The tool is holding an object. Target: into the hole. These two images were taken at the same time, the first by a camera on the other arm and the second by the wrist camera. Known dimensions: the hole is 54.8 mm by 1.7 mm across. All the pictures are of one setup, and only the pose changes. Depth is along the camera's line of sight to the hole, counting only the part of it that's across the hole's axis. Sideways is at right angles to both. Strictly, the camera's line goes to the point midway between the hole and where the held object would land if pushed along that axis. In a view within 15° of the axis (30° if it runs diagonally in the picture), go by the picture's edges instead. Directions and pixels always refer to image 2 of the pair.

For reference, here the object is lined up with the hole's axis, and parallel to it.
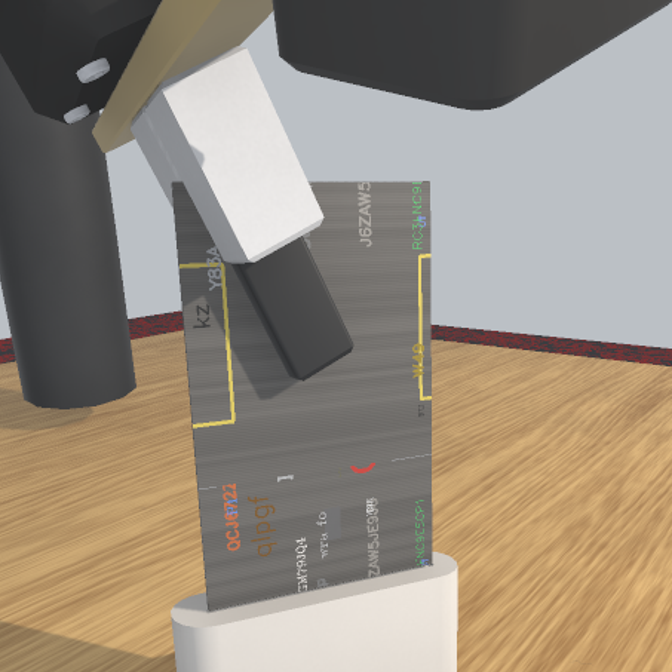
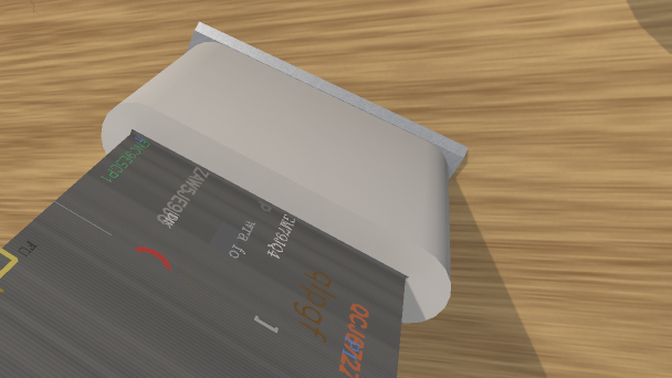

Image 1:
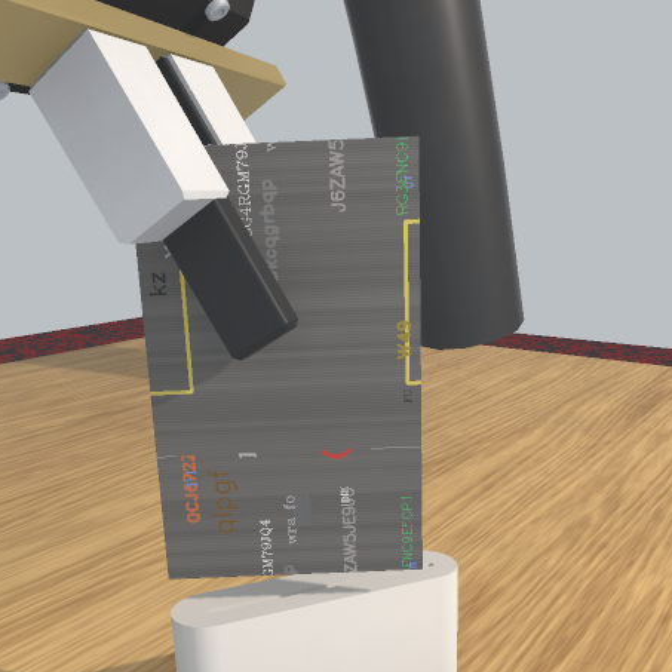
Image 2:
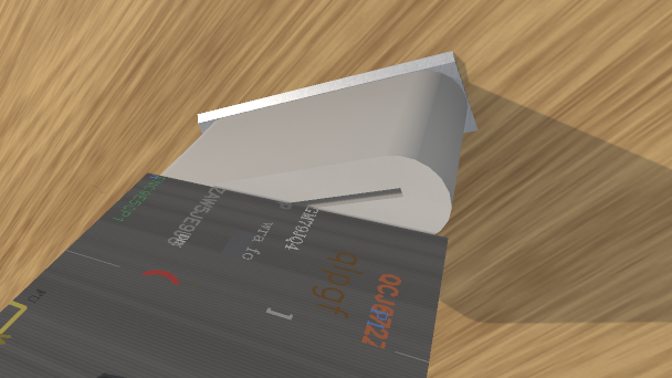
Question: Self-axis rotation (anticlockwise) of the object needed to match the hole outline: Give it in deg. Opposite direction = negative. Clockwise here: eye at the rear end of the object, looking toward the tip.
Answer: +22
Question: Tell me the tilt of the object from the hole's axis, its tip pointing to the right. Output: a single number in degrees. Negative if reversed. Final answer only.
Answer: 0
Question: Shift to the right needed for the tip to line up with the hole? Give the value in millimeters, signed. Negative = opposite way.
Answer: -2.4
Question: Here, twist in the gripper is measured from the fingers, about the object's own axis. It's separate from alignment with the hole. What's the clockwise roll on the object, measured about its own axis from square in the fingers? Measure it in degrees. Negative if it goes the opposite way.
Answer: -22
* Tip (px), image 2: (280, 203)
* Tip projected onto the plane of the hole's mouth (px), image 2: (291, 185)

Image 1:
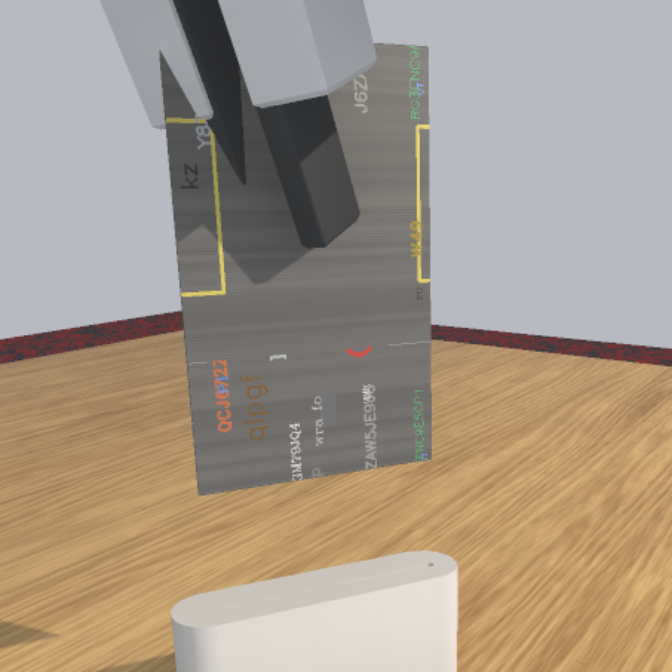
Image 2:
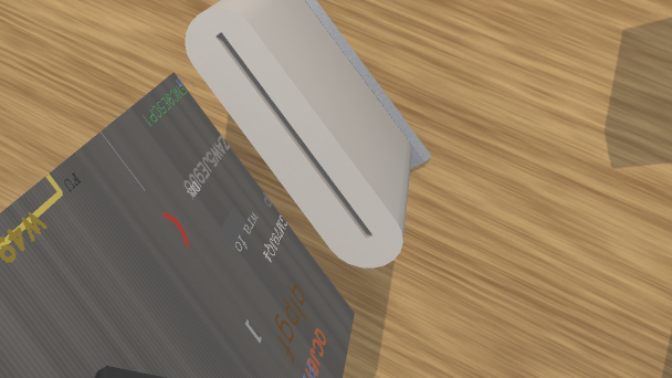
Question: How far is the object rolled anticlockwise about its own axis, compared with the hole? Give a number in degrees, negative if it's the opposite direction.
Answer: 0
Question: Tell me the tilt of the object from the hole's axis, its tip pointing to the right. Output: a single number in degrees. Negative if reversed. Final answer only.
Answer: 0
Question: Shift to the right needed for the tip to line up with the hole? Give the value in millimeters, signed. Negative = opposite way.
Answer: +0.1
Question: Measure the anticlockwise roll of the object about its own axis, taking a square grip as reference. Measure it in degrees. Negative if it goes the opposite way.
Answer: -30
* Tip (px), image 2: (263, 193)
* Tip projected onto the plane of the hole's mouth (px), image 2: (293, 136)

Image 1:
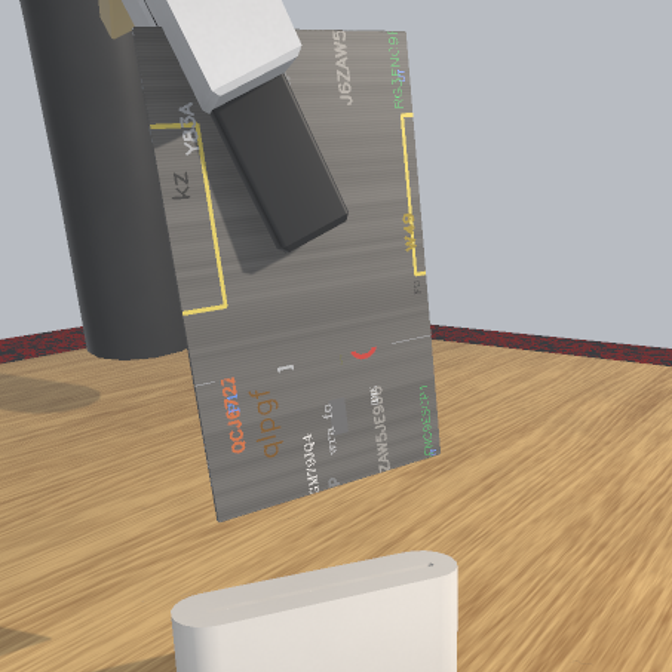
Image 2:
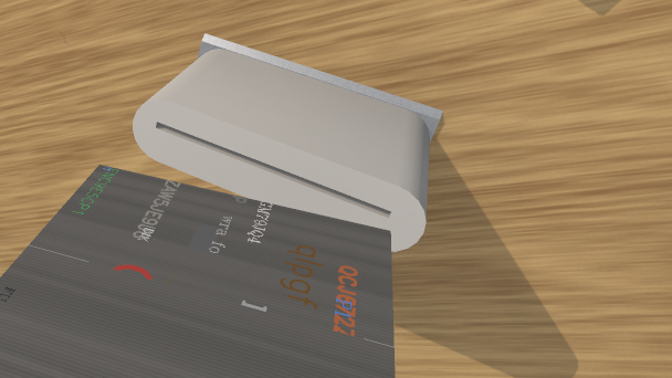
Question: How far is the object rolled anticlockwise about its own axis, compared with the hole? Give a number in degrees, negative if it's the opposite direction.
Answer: +8
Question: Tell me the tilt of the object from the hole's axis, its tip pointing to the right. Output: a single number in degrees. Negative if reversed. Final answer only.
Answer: -5
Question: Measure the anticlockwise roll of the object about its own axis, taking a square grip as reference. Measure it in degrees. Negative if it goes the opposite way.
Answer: +15
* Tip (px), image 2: (235, 196)
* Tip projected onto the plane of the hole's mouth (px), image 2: (269, 140)

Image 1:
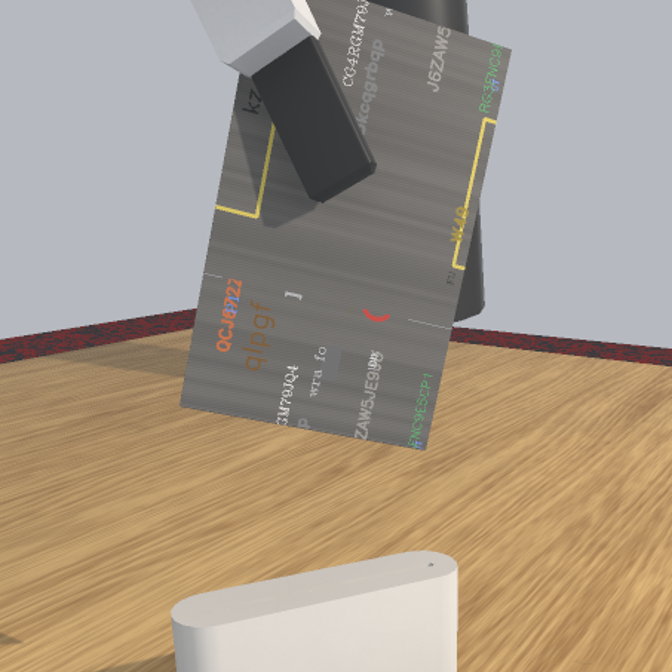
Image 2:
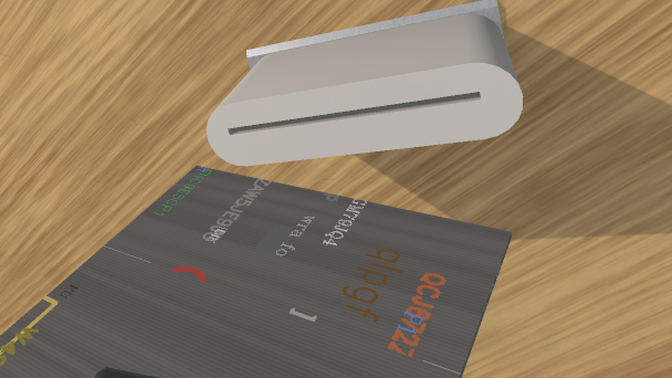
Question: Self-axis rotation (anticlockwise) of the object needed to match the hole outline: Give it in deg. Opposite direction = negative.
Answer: +10
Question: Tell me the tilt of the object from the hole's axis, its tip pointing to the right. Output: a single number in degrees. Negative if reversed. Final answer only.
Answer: +12
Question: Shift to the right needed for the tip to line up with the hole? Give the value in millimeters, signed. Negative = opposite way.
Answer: -2.4
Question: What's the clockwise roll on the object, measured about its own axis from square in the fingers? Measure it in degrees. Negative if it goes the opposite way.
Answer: -27
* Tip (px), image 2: (327, 194)
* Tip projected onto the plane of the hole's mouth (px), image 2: (354, 114)

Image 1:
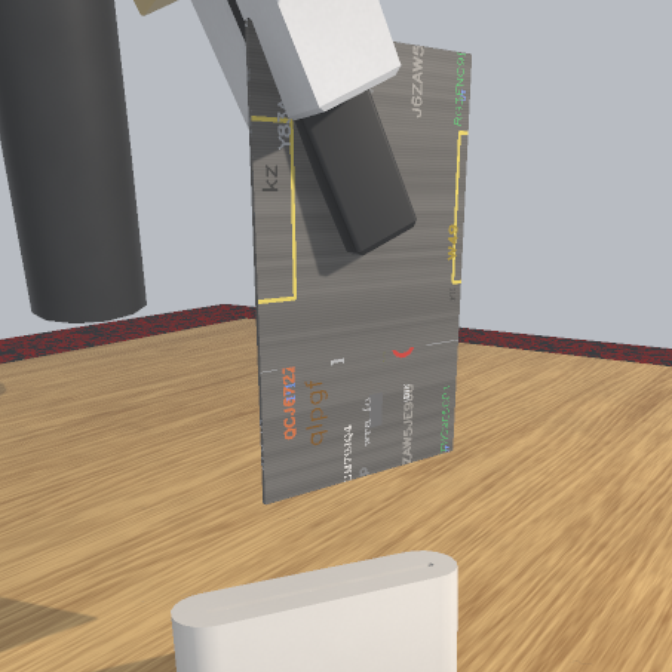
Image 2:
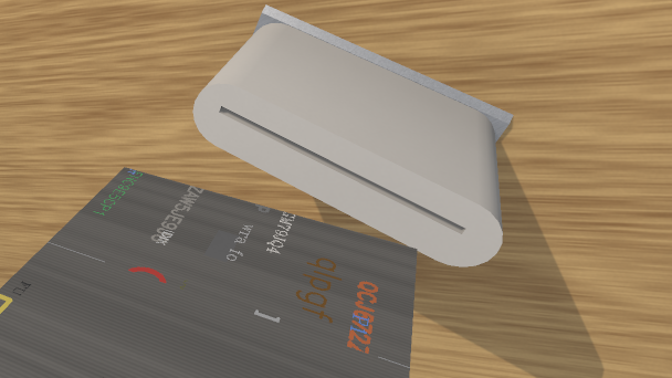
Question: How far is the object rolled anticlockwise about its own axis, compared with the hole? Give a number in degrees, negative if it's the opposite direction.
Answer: +15
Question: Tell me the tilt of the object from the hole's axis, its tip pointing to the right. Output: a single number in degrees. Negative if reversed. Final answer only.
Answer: 0
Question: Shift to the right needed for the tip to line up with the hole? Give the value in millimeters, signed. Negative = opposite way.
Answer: +10.4
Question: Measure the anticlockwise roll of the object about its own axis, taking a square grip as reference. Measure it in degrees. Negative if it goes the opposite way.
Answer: +15
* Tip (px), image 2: (258, 205)
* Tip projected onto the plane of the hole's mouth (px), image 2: (291, 142)
